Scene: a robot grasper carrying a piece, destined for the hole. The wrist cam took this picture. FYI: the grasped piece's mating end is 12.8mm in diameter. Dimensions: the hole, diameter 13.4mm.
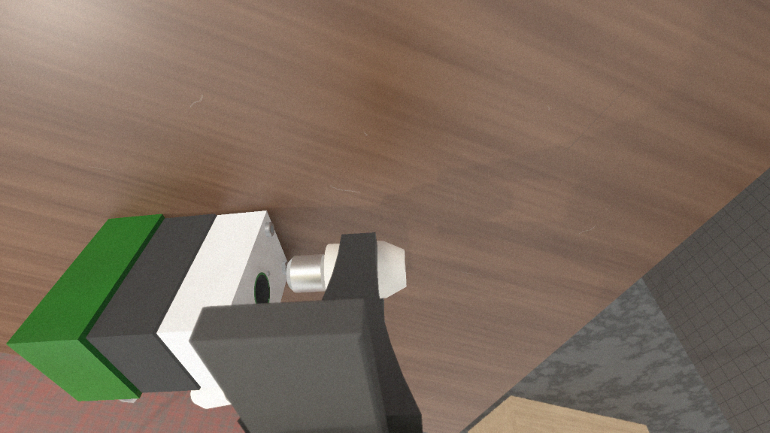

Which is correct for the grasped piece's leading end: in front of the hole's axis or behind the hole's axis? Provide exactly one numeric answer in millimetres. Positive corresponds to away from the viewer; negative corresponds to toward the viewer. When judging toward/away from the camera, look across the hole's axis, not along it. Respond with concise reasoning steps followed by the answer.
Tip at (290, 274), hole at (262, 292)
Gap along the axis ≈ 16.4 mm
Pushed straight in, it lands at (245, 277)
Its miss has a component of 16.9 px toward the viewer
Scale that way ≈ 1.15 px/mm
Offset = 16.9 / 1.15 = 14.7 mm
=> -14.7
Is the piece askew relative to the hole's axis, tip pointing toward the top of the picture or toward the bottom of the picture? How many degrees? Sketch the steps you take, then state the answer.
Tip at (290, 274)
30 mm back along its center line: (376, 269)
If it were straight, that would be at (375, 268)
The difference has a component of 1.5 px toward the bottom of the picture
At about 2.95 px/mm, that's 1.5 / 2.95 = 0.5 mm
Its back end leans asin(0.5 / 30) = 1° that way, so its tip points toward the top of the picture
=> up, 1°
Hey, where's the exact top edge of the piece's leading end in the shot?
(289, 261)
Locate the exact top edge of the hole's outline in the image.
(261, 274)
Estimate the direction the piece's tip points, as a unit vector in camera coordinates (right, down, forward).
[-1.00, 0.06, 0.06]
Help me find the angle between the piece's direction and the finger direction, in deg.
90°
